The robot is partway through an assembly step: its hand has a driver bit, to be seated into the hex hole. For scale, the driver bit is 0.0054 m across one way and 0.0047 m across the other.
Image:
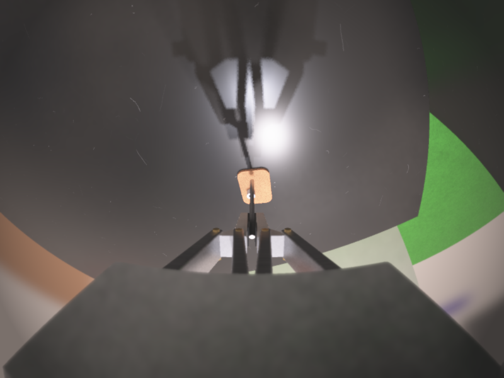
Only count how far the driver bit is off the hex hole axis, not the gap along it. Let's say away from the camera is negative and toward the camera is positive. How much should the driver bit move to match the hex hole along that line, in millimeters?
-27.2 mm
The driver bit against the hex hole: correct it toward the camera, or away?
away
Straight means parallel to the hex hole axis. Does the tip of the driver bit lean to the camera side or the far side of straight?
It leans to the far side, by 8.6°.
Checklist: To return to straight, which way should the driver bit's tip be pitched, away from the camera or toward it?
The tip should be pitched 8.6° toward the camera.
